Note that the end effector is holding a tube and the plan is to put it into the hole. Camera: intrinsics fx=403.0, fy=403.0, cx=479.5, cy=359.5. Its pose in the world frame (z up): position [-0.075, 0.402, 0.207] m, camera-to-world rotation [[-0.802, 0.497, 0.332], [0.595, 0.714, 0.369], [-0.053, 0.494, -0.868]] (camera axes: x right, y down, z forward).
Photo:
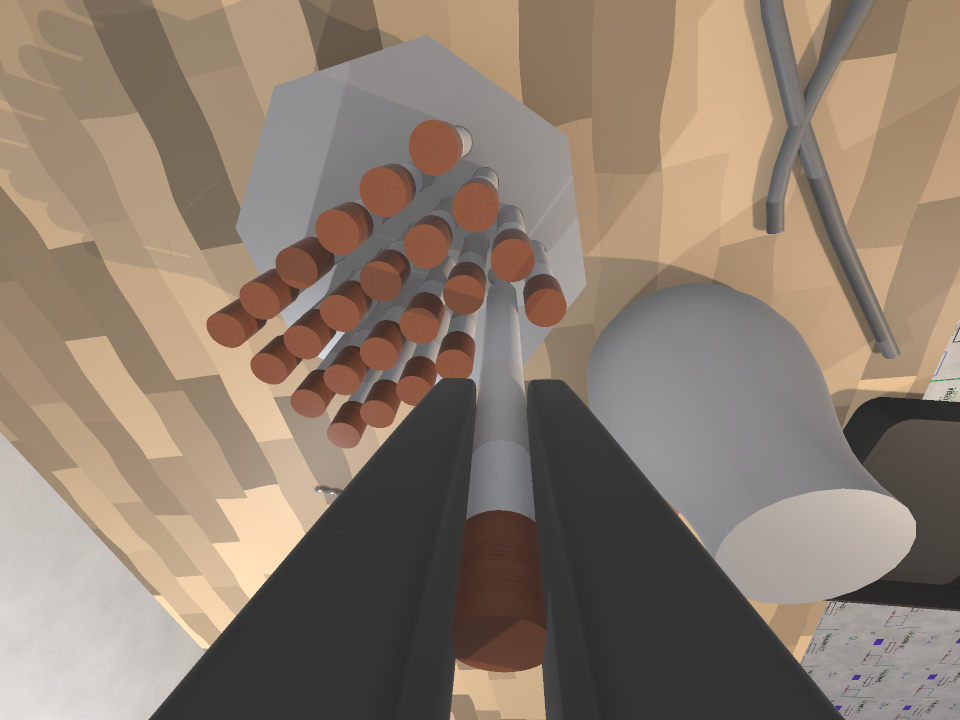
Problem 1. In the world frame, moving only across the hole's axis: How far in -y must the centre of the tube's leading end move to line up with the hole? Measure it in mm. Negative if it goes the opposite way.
-4
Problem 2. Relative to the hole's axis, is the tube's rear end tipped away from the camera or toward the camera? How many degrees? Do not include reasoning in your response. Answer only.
0°
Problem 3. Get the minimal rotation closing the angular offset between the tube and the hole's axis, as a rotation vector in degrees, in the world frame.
[0, 0, 0]
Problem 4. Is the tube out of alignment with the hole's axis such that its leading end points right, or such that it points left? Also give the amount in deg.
0°
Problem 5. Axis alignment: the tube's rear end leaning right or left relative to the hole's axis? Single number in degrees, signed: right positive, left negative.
0
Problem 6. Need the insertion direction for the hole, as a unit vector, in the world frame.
[0.00, 0.00, -1.00]
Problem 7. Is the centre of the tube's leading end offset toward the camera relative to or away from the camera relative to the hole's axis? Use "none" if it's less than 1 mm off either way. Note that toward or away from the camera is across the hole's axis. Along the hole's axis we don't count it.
toward
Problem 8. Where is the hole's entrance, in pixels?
[499, 275]
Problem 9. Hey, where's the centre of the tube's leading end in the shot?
[501, 293]
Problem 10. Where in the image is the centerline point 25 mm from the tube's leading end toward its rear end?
[501, 326]
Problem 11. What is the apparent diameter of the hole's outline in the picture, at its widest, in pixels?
25
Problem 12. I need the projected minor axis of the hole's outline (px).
24
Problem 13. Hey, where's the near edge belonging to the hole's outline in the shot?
[500, 263]
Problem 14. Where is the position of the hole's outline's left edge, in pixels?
[487, 275]
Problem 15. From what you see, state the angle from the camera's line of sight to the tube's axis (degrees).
20
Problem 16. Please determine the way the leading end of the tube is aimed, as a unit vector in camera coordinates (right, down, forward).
[0.05, -0.50, 0.87]
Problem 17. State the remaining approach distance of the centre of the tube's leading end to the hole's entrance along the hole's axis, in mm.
35 mm
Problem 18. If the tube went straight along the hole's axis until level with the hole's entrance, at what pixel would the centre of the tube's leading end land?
[502, 262]
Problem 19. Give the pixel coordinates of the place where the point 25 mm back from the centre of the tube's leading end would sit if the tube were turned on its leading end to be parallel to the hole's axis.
[501, 326]
